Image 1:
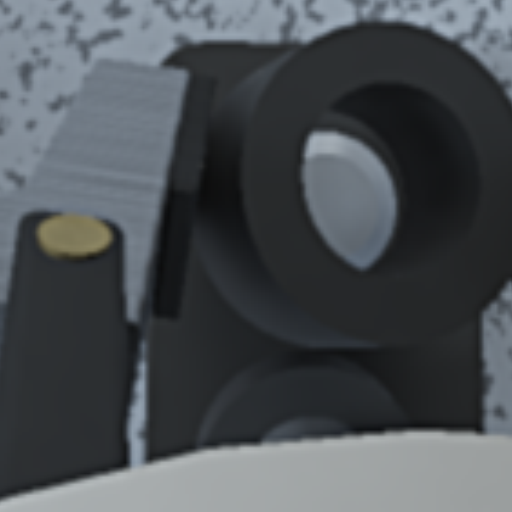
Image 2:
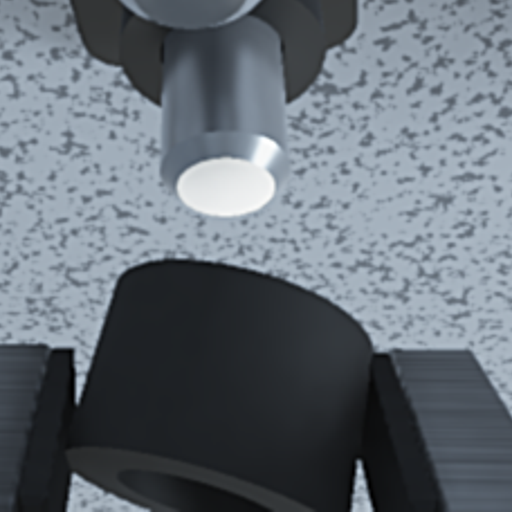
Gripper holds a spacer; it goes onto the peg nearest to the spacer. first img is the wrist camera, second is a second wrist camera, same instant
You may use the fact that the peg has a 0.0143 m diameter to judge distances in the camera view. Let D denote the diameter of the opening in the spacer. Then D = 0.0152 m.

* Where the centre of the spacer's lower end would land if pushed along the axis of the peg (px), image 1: [314, 195]
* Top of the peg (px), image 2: [225, 187]
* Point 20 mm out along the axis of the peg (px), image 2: [230, 371]

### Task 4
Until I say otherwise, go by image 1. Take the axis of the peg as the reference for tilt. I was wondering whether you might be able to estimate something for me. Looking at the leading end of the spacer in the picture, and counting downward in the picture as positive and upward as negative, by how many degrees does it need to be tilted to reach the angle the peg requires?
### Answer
-6°

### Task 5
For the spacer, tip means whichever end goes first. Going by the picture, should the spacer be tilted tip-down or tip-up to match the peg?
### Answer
tip-up
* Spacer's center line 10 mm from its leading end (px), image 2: [217, 426]
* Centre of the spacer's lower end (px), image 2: [241, 318]

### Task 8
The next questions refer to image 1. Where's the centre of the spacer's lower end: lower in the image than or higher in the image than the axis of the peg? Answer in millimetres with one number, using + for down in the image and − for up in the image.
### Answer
-1

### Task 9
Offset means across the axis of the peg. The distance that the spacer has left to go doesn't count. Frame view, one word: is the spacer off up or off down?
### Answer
up
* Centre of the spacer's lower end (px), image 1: [325, 197]
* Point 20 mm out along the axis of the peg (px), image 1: [343, 212]
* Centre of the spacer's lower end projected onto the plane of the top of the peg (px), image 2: [237, 193]

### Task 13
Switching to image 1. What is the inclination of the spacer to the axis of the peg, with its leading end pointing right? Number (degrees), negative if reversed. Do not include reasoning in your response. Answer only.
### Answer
-15

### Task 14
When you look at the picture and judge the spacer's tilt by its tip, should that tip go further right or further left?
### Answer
The tip should go further right.
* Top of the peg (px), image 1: [325, 207]
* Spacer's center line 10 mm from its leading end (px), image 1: [365, 185]

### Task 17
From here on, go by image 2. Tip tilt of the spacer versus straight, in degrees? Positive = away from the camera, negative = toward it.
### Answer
-8°

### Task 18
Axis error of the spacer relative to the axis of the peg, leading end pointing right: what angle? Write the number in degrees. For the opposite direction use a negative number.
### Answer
15
